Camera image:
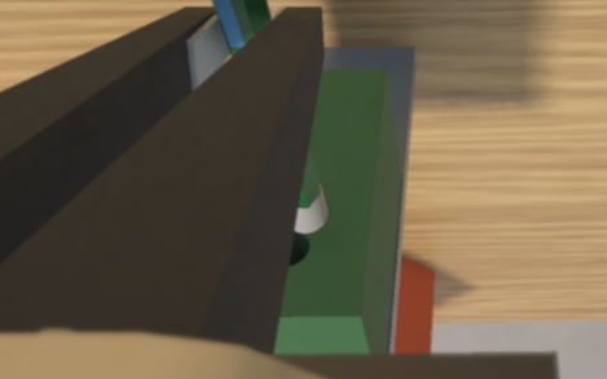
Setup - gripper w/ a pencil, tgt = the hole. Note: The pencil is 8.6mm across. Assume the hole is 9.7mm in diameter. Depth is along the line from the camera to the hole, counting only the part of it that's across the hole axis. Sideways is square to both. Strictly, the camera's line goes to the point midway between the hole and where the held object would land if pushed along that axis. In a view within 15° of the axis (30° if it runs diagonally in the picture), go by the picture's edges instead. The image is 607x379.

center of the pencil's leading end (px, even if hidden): (308,216)
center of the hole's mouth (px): (287,246)
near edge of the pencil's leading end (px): (312,229)
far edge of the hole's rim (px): (282,228)
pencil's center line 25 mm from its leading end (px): (289,156)
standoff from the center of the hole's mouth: 6.5 mm
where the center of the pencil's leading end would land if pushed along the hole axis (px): (312,232)
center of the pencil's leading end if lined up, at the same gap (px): (282,231)
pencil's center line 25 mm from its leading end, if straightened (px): (289,150)

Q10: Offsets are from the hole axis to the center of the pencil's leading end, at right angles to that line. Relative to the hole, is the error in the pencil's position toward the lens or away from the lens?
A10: Away from the lens

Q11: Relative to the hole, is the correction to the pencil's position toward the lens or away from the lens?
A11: Toward the lens

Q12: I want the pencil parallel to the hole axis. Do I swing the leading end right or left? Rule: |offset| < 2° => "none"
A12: none

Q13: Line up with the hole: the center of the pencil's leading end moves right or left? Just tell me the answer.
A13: left

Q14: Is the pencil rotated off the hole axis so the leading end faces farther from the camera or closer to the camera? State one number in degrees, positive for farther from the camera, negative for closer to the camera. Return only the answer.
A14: +3.2

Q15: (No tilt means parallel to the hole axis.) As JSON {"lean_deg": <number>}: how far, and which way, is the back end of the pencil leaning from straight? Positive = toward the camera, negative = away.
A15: {"lean_deg": 3.2}
